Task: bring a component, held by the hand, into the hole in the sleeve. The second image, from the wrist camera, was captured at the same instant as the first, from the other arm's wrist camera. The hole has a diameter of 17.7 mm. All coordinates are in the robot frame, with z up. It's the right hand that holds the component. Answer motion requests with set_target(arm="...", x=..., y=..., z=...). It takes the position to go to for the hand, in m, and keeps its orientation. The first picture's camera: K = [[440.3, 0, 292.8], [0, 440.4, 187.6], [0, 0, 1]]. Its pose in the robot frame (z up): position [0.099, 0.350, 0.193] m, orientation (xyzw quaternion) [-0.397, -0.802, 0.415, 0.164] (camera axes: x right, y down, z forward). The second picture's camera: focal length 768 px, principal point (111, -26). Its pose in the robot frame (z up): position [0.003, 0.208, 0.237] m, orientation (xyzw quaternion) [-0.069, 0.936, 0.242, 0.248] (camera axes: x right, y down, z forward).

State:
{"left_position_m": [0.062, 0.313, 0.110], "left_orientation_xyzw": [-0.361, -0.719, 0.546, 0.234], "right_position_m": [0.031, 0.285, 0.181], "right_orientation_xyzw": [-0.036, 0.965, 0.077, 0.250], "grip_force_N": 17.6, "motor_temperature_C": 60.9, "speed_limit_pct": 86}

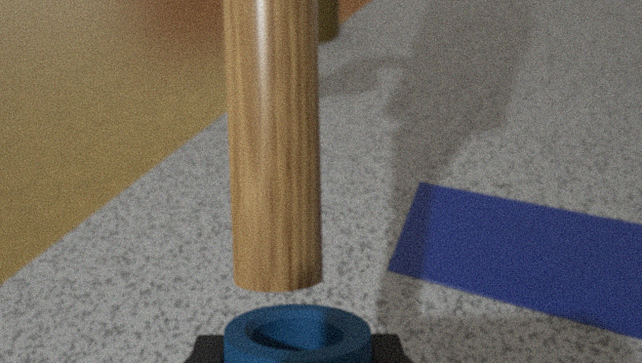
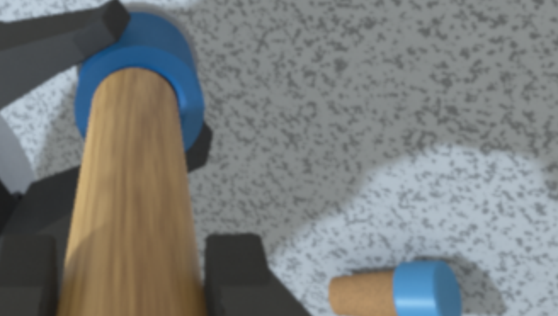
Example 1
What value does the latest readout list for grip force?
17.6 N
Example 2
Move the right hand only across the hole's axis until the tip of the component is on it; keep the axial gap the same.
set_target(arm="right", x=0.029, y=0.288, z=0.181)
